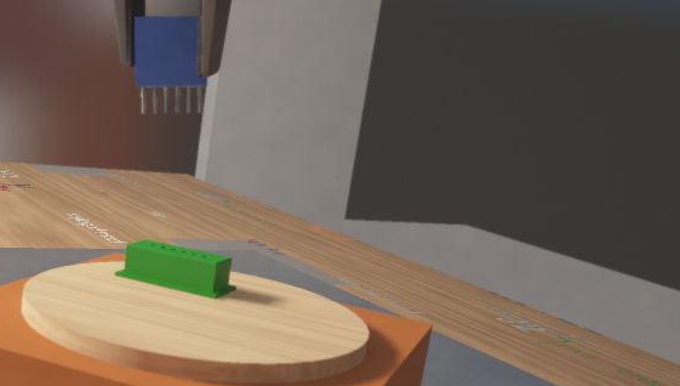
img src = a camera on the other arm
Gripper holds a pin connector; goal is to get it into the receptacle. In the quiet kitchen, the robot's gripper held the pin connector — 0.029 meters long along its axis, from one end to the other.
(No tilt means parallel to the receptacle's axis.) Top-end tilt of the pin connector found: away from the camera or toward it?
The top end is tilted 4.4° away from the camera.

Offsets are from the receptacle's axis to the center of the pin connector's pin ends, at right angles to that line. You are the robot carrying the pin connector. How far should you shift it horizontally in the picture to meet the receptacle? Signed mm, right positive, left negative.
+7.4 mm

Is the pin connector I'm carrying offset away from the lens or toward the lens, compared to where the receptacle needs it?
It's offset away from the lens.

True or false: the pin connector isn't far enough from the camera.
False

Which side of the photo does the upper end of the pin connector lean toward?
The left.

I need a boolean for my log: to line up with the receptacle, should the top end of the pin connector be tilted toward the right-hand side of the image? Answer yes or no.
yes
